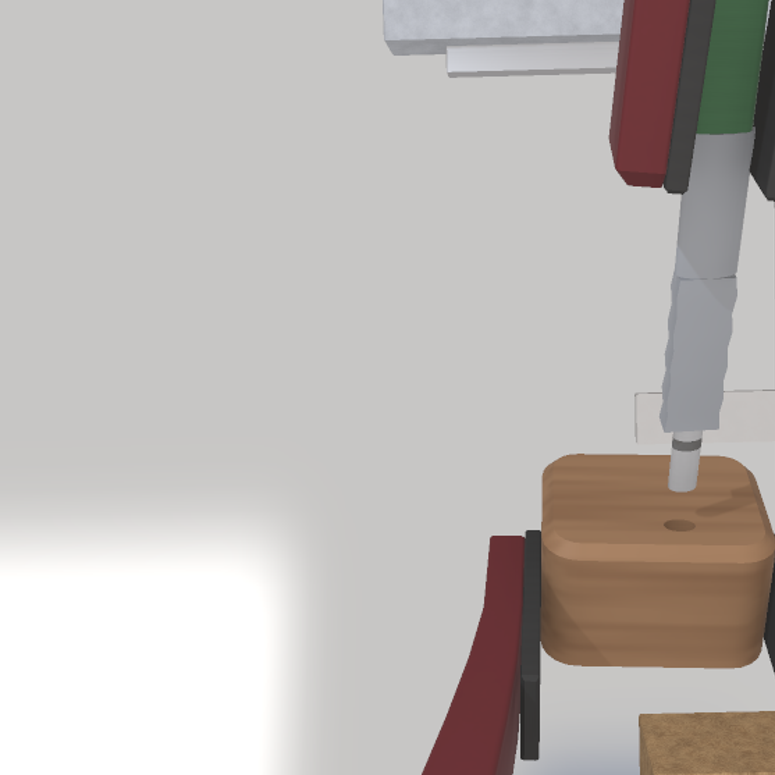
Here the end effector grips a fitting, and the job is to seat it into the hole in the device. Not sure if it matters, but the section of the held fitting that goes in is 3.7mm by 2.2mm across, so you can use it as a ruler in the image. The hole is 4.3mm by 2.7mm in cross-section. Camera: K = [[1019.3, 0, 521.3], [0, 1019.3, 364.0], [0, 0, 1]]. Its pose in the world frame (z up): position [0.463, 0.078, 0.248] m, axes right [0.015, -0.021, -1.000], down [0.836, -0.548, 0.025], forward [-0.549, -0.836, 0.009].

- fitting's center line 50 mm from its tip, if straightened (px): (715, 101)
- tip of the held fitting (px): (681, 486)
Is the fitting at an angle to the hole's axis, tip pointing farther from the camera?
yes
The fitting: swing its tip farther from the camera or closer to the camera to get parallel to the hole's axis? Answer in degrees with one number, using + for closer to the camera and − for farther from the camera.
8
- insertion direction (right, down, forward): [0.00, 0.89, 0.45]
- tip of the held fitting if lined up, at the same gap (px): (683, 485)
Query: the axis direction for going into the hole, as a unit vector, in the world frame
[0.50, -0.87, 0.03]
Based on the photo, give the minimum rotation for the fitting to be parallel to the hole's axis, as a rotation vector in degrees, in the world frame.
[-1, 0, 8]
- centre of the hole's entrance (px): (679, 525)
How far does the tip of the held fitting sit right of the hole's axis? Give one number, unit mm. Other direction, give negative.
-0.1
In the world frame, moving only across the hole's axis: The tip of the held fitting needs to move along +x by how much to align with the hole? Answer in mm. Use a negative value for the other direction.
-0.1
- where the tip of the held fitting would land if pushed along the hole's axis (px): (678, 526)
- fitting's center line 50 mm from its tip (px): (722, 121)
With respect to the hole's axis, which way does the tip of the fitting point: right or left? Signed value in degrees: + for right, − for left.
-1
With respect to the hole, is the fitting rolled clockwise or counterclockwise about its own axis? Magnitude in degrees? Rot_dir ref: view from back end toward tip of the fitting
counterclockwise, 6°
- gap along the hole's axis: 6.3 mm
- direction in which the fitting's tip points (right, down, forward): [0.01, 0.82, 0.57]
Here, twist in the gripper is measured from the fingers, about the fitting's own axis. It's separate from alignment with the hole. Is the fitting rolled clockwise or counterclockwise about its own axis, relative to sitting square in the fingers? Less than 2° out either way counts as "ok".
counterclockwise
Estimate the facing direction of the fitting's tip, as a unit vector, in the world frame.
[0.37, -0.93, 0.02]
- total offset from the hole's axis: 0.2 mm
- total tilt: 8°
